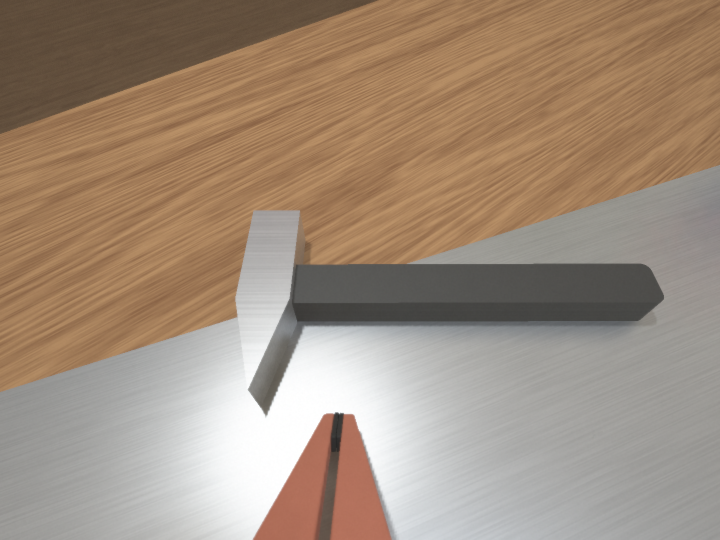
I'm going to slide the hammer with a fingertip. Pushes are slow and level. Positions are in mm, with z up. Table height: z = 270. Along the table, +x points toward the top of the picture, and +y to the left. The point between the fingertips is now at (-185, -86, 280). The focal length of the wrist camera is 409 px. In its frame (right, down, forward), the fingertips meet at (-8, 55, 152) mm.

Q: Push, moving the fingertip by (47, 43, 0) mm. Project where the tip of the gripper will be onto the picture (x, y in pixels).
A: (244, 309)

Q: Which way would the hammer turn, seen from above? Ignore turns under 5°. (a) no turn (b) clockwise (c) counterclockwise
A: b

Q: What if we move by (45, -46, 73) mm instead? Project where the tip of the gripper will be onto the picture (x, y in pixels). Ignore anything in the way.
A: (489, 188)

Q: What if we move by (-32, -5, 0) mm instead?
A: (350, 518)

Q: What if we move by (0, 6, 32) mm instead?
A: (314, 390)
